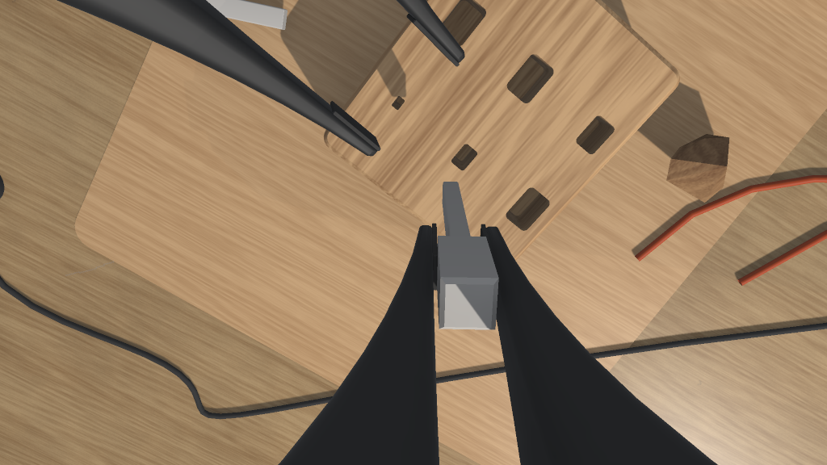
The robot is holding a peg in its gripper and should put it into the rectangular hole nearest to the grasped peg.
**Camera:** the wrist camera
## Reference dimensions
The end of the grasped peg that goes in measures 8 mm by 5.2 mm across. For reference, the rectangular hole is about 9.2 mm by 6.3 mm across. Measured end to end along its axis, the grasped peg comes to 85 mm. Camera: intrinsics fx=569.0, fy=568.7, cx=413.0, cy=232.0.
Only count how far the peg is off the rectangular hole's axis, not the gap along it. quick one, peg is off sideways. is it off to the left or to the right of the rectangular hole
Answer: to the left
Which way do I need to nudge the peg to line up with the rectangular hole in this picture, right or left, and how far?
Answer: Right, 5.3 mm
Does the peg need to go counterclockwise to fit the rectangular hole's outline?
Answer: No
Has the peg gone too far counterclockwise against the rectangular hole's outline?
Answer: Yes
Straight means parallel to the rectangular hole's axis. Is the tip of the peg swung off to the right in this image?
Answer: No.
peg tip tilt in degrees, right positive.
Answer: -2.2
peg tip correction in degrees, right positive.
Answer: 2.2
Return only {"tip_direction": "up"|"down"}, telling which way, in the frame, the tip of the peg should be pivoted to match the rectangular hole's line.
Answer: {"tip_direction": "down"}
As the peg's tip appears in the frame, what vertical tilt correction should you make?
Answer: Tip tilted down
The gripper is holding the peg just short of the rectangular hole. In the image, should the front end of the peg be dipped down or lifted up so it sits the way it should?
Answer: down
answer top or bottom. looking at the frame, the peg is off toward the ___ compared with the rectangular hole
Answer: bottom
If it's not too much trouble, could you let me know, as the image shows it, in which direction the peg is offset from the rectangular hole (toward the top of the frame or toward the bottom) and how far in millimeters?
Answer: Toward the bottom of the frame, 7.4 mm
